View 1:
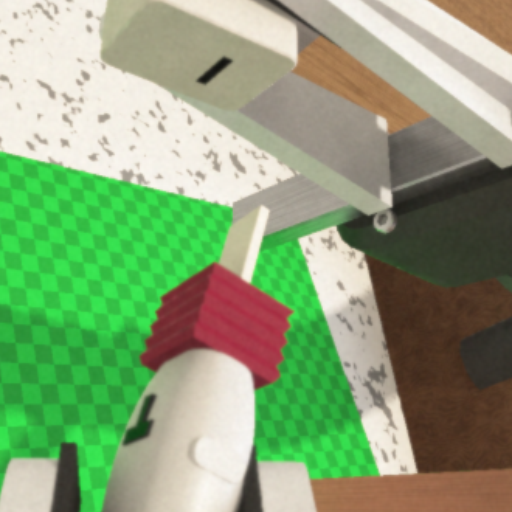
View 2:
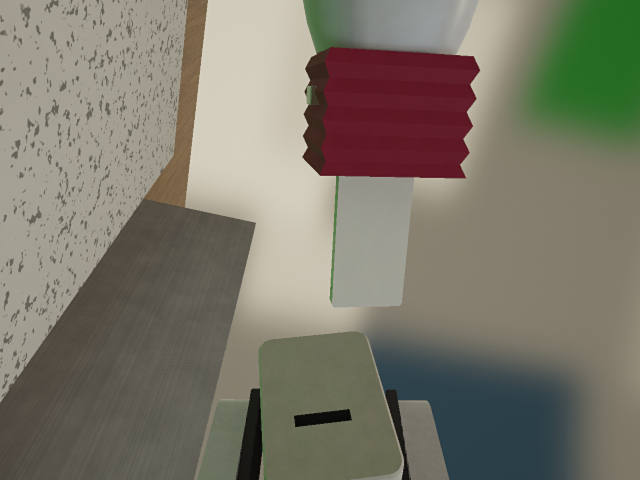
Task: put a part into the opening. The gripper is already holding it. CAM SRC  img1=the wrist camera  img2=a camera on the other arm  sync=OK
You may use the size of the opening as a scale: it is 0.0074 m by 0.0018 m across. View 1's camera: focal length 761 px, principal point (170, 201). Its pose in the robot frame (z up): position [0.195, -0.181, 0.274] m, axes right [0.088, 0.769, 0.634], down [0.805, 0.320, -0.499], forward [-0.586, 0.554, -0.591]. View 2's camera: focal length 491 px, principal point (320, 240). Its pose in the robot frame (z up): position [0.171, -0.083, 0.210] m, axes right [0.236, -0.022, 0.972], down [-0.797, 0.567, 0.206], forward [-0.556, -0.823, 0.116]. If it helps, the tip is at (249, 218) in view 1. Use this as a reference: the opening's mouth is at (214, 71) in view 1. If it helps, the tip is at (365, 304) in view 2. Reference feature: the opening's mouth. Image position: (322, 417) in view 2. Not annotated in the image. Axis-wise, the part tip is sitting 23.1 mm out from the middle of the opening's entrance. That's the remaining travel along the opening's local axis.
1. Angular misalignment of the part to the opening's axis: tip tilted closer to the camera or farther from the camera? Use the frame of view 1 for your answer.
farther
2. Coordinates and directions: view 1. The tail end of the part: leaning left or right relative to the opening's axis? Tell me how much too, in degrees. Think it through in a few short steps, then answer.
Tip at (249, 218)
30 mm back along its center line: (187, 435)
If it were straight, that would be at (243, 462)
The difference has a component of 57.0 px left
At about 9.3 px/mm, that's 57.0 / 9.3 = 6.1 mm
Its tail end leans asin(6.1 / 30) = 12° that way, so its tip points right
Final answer: left, 12°
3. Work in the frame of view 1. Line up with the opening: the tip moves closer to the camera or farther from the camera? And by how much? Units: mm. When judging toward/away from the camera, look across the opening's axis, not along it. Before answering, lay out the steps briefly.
View 1: tip at (249, 218), opening at (214, 71)
View 2: tip at (365, 304), opening at (322, 417)
Let g be the gap along the axis, d the offset away from view 1's camera, and s the offset to the right in view 1
s ≈ 5.5 mm
In view 1 it looks 18.4 mm out along the axis: 0.82 g + 0.58 d - 0.02 s = 18.4
In view 2 it looks 10.4 mm out along the axis: 0.58 g - 0.54 d - 0.61 s = 10.4
Solving: g = 23.1 mm, d = -0.7 mm
Final answer: farther, 0.7 mm
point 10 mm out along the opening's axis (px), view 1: (211, 131)
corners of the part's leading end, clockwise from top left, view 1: (230, 226), (261, 204), (269, 209), (237, 231)
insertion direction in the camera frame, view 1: [0.06, -0.90, 0.43]
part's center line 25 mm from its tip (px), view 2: (386, 27)
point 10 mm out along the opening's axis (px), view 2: (323, 365)
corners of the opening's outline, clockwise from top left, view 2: (293, 415), (349, 408), (352, 420), (295, 427)
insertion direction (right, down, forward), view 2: [0.00, 0.82, 0.57]
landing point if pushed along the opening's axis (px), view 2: (355, 443)
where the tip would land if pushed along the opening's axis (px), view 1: (252, 69)
